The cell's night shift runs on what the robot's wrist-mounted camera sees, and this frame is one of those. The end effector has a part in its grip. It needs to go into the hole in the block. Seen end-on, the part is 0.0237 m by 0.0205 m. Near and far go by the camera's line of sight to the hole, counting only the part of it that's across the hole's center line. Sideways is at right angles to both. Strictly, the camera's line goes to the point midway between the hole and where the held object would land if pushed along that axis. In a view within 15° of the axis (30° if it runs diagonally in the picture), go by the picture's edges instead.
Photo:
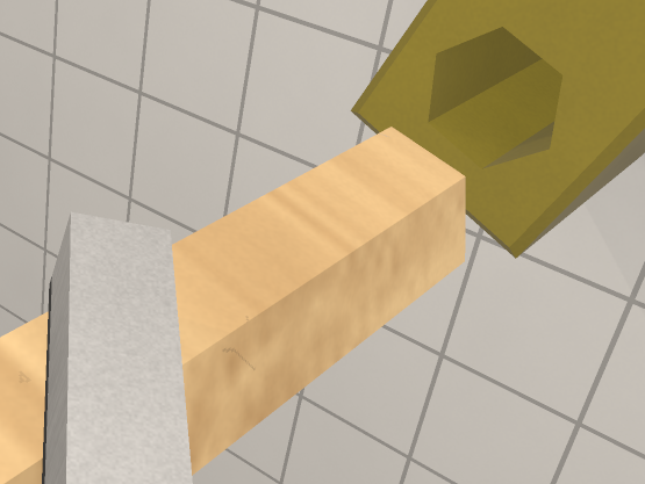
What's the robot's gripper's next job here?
Roll the part 8 degrees clockwise, as seen from its rear end. Shift the part 0.0064 m up in the image and 0.0014 m farther from the camera. Then guide it straight in.

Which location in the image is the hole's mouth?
[491, 100]

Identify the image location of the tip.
[396, 208]

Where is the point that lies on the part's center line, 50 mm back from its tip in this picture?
[172, 353]

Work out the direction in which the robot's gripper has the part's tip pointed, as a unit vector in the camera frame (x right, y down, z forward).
[0.67, -0.36, 0.65]

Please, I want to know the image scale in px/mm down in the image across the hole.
6.1

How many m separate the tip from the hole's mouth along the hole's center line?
0.0402 m

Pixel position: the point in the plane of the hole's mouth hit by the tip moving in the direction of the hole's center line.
[520, 128]

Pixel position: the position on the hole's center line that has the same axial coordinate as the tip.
[364, 173]

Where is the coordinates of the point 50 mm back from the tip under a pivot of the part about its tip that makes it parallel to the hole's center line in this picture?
[165, 356]
